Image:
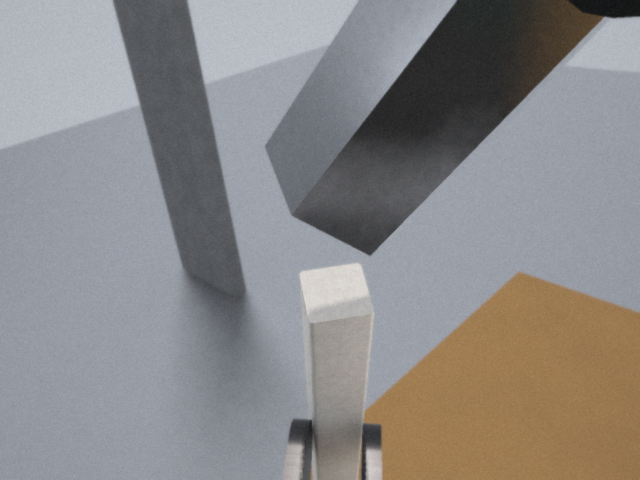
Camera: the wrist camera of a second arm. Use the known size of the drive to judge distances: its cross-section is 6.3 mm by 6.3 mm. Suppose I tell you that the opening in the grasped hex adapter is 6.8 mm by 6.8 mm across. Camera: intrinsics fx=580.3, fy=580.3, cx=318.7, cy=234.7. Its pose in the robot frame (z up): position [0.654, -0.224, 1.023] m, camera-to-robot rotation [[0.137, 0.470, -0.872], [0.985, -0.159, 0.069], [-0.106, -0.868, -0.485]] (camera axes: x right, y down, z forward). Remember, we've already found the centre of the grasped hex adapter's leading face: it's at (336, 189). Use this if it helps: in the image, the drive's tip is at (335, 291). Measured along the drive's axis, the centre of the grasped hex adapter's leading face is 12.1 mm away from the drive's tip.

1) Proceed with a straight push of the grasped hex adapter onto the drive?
No. Swing the grasped hex adapter's back end 31° left and 2° towards the camera, pivoting on its leading end. Twist it 18° counterclockwise, as seen from its back end. Move the grasped hex adapter 1.8 mm towards the camera. Then push it straight on.
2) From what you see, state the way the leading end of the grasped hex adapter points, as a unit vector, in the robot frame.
[-0.34, -0.55, -0.77]
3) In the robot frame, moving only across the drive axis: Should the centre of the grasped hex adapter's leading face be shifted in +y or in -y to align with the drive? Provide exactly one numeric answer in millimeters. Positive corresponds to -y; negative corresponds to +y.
+0.4
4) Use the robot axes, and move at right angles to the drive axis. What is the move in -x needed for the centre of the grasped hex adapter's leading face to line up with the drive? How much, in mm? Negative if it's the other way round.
-1.7
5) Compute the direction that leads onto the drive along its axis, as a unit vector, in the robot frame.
[-0.33, -0.04, -0.94]
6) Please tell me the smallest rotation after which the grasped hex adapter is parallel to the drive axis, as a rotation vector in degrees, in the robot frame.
[29, -4, -10]
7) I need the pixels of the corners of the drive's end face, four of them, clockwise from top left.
(298, 271), (360, 262), (375, 313), (309, 323)
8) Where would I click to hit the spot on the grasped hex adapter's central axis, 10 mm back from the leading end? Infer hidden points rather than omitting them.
(407, 101)
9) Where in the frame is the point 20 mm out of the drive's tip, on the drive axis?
(337, 126)
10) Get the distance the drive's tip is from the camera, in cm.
5.7 cm
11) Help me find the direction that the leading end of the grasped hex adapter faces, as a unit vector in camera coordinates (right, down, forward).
[-0.50, 0.59, 0.63]
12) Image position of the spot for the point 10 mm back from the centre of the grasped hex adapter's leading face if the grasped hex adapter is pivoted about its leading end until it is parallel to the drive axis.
(338, 87)
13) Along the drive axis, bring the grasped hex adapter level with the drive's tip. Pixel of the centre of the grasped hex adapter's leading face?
(336, 277)
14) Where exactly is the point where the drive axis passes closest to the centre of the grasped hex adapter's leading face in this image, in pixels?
(336, 204)
